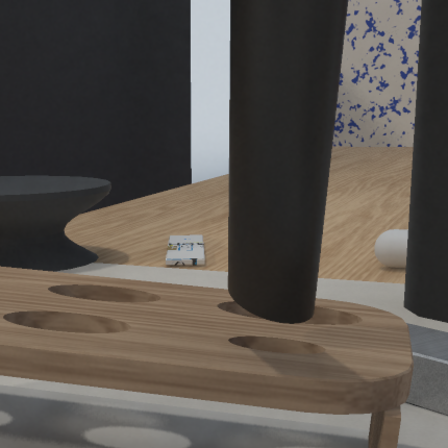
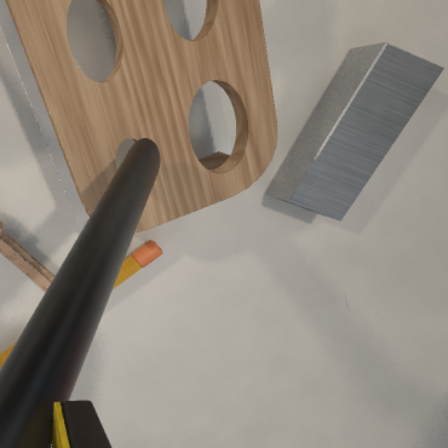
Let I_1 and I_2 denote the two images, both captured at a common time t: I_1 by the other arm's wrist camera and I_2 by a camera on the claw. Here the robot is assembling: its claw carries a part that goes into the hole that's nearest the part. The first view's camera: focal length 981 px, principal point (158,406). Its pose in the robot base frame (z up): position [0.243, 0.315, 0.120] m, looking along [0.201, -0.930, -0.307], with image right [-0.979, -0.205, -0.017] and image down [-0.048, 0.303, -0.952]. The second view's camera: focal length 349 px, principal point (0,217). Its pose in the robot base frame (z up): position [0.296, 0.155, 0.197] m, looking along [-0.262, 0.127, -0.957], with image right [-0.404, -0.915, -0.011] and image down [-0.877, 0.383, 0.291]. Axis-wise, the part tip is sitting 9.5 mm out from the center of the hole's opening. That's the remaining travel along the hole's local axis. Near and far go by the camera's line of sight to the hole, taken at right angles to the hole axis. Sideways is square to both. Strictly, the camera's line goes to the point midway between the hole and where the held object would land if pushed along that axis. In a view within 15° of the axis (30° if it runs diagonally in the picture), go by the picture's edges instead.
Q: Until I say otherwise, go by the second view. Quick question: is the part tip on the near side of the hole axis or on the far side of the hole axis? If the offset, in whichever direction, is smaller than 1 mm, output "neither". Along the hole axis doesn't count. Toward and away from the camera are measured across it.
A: Near side

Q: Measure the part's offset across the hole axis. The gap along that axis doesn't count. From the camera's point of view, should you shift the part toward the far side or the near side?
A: The far side

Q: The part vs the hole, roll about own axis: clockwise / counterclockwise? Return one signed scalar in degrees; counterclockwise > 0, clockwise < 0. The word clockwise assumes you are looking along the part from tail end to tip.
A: -23

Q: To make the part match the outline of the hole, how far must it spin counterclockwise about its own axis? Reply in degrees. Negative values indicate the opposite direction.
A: 23

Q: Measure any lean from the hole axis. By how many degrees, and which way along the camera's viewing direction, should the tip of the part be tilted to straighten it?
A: 22° toward the camera

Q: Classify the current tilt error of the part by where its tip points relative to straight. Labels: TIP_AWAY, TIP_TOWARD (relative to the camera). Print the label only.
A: TIP_AWAY

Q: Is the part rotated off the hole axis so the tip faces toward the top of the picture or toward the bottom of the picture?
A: Up

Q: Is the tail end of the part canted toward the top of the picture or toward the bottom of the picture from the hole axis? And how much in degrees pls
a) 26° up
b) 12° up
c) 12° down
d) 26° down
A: d
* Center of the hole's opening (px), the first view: (276,344)
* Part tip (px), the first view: (270,298)
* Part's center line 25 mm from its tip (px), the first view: (276,202)
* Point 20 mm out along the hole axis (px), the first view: (286,247)
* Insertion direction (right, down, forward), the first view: [-0.06, 0.95, 0.32]
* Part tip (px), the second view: (142,165)
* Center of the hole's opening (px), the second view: (133,164)
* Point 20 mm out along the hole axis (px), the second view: (157,178)
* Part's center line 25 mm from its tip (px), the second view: (124,201)
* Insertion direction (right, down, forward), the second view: [-0.02, -0.36, 0.93]
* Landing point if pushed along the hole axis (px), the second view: (131,159)
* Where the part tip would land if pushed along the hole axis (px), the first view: (266,343)

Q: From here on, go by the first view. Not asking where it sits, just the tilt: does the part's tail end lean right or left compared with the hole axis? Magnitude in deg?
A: 1° left

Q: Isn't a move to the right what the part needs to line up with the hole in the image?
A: Yes
